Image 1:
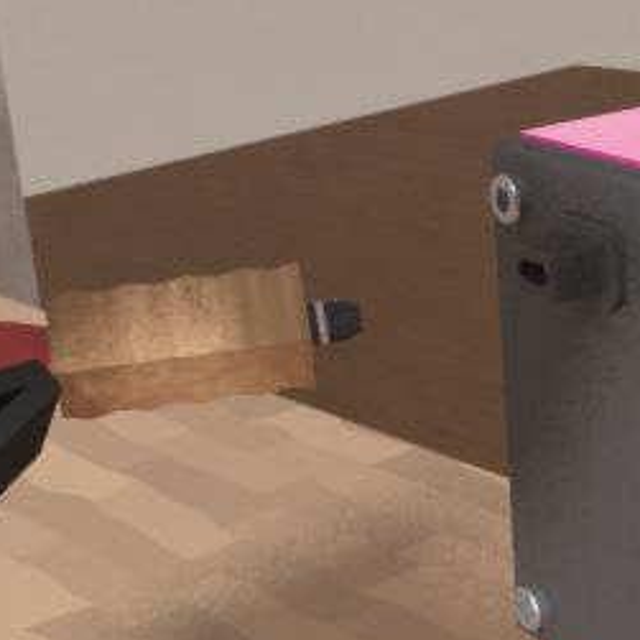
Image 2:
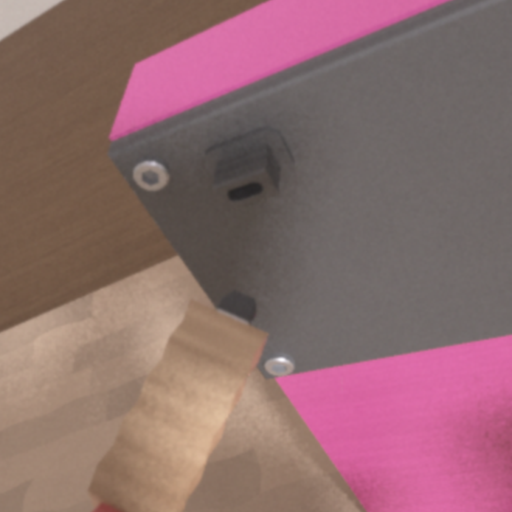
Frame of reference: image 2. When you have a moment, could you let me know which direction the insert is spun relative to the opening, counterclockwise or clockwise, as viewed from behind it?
Clockwise
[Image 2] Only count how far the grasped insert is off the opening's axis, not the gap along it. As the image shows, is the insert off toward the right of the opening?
Yes
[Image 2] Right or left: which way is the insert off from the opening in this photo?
It's off to the right.
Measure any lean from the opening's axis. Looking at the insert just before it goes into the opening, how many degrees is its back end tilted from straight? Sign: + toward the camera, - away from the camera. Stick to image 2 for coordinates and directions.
-12°
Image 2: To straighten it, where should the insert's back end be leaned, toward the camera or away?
It should be leaned toward the camera.
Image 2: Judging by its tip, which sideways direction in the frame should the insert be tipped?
Left
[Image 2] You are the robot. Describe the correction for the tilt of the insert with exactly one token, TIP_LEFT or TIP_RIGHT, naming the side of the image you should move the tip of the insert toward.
TIP_LEFT
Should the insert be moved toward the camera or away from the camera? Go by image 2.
away from the camera
